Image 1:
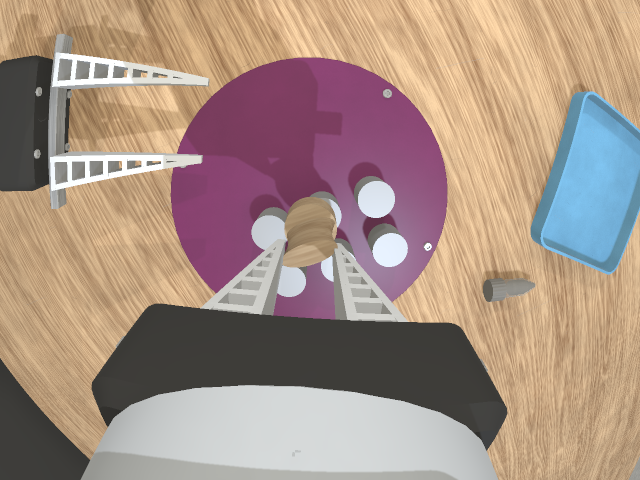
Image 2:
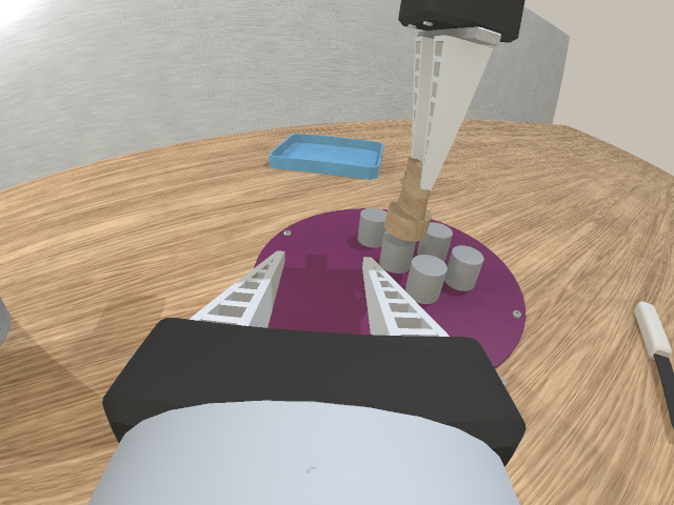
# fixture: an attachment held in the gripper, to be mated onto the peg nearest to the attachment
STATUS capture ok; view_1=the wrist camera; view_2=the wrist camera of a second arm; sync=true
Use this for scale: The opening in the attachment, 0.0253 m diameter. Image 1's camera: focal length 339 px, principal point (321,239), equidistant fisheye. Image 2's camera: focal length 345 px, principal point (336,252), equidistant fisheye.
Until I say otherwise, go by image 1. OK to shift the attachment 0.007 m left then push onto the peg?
Not yet. That move goes the wrong way. Tilt the attachment's back end 5° toward the top of the picture, pivoting on its leading end. Move the attachment 0.007 m right. Then guide it straight on.
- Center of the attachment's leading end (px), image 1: (311,220)
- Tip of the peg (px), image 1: (322,216)
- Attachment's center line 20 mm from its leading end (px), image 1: (310,232)
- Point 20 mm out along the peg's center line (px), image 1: (323,224)
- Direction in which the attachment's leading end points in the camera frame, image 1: [-0.01, -0.39, 0.92]
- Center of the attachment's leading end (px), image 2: (404,230)
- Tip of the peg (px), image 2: (400,237)
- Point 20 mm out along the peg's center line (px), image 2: (404,212)
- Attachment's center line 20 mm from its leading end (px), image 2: (412,204)
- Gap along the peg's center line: 0.010 m
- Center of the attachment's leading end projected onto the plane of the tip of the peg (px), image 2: (402,242)
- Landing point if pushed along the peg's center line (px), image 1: (311,216)
